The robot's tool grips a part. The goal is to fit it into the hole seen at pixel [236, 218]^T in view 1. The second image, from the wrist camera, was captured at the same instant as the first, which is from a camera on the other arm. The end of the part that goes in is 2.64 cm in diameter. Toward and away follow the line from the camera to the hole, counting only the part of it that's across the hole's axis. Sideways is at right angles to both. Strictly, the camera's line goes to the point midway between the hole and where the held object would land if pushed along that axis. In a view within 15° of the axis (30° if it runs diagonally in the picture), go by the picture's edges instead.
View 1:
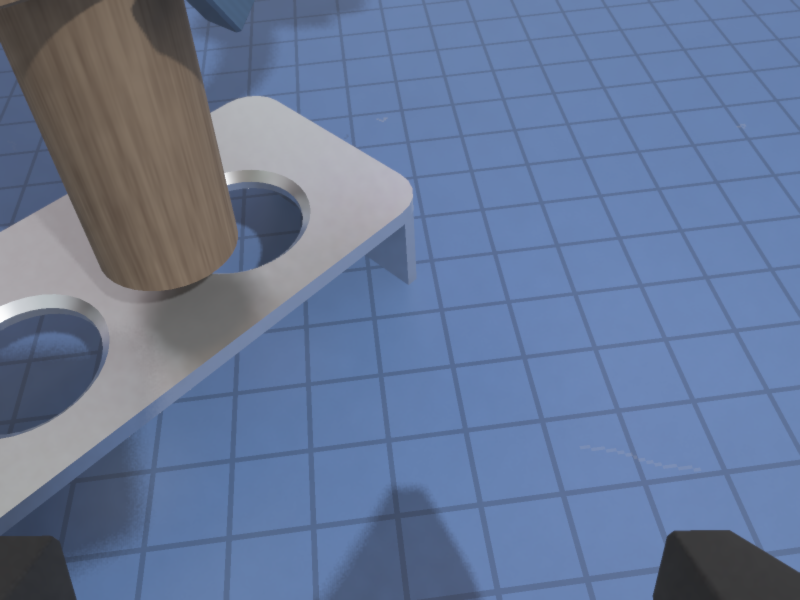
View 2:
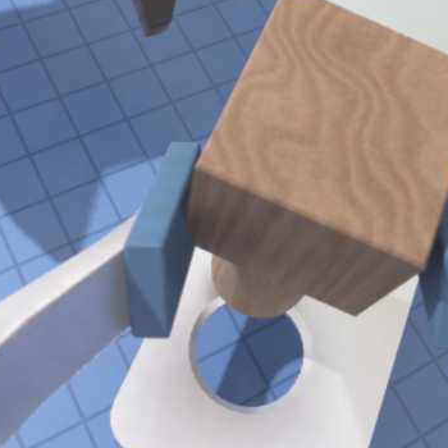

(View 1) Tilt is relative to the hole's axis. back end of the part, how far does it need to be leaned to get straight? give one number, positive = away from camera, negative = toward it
-3.7°

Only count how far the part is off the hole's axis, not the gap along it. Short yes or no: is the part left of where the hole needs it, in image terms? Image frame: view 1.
Yes

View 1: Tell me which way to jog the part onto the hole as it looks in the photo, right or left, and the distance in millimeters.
Right, 14 millimeters

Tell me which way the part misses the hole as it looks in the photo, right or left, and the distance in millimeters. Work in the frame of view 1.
Left, 14 millimeters

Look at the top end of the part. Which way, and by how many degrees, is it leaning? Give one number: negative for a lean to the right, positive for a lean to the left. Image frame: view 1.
-4.2°

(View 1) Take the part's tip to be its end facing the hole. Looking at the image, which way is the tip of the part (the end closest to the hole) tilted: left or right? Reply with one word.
left

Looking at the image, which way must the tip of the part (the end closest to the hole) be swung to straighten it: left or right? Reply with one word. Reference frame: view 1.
right

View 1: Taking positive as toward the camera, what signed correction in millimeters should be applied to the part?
-12 mm

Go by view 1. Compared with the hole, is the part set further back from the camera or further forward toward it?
Further forward

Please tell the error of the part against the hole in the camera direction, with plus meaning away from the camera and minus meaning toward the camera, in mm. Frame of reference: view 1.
-12 mm
